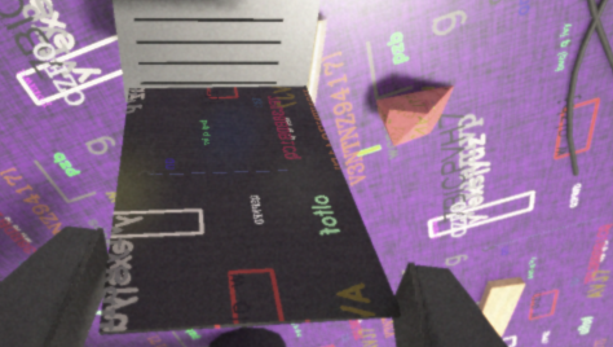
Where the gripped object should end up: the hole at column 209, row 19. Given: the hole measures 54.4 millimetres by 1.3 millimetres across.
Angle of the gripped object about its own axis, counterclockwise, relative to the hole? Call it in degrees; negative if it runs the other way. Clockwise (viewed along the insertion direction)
0
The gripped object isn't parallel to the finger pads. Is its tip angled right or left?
Left
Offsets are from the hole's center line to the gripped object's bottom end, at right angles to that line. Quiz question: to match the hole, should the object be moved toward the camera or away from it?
Toward it
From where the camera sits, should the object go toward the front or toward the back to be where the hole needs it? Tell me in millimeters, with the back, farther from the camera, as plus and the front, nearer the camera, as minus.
-4 mm
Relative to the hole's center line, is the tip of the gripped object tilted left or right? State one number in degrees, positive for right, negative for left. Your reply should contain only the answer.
-1
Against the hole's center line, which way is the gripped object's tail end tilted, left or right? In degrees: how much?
Right, 1°
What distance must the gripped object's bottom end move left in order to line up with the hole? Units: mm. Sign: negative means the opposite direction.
1
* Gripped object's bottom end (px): [219, 88]
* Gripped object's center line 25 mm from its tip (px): [225, 133]
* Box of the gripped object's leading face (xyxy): [133, 85, 301, 90]
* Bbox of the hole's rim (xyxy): [136, 17, 280, 22]
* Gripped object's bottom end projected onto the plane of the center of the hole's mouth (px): [212, 30]
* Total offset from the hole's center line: 4 mm
